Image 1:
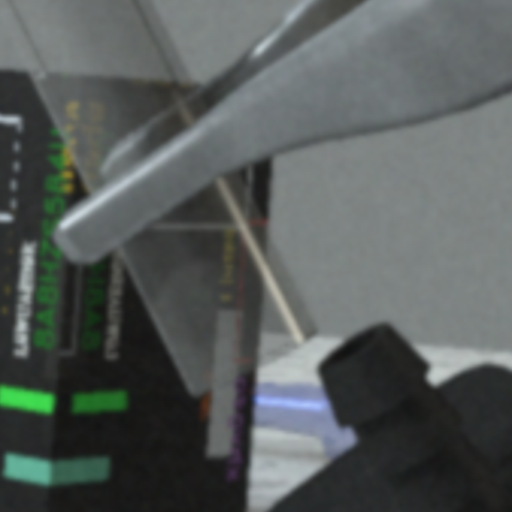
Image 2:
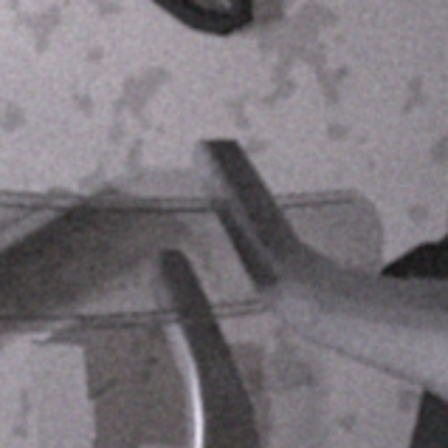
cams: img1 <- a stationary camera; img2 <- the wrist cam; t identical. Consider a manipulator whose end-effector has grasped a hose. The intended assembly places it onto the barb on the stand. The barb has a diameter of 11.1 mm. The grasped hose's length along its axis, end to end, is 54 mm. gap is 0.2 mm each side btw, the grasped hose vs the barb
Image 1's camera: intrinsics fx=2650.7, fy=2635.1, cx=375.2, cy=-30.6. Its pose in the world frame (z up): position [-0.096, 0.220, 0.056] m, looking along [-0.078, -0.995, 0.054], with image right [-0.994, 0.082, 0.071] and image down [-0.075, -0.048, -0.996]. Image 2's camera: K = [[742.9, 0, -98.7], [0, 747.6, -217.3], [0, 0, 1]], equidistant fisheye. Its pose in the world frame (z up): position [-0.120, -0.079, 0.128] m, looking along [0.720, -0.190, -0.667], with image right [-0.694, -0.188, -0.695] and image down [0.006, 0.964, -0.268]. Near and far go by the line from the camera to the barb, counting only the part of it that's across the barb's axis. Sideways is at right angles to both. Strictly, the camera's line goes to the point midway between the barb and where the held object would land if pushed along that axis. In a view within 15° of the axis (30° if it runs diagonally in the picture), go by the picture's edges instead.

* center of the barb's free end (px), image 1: (352, 347)
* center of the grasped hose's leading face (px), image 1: (256, 364)
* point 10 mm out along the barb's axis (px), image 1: (298, 264)
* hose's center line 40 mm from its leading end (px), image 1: (77, 10)
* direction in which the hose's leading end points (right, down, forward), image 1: [0.45, 0.89, -0.04]
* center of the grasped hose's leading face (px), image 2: (342, 244)
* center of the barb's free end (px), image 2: (396, 294)
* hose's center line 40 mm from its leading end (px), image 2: (73, 263)
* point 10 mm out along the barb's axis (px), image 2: (336, 314)
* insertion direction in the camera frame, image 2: [0.99, 0.10, 0.12]
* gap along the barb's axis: 3 mm
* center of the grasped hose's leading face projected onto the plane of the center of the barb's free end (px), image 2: (359, 239)
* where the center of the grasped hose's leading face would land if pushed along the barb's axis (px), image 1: (272, 388)
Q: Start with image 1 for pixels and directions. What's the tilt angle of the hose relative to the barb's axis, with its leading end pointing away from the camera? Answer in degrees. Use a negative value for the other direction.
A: -9
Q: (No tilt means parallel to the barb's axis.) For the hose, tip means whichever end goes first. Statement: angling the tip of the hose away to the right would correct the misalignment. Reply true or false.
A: true
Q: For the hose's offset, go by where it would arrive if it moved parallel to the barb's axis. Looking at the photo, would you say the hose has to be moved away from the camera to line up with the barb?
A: No
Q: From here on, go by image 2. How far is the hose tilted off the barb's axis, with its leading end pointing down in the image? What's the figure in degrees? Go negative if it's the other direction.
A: 4
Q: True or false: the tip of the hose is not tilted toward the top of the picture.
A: True
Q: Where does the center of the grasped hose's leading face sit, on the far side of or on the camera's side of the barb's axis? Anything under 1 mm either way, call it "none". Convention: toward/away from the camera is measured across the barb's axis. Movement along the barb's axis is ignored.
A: far side
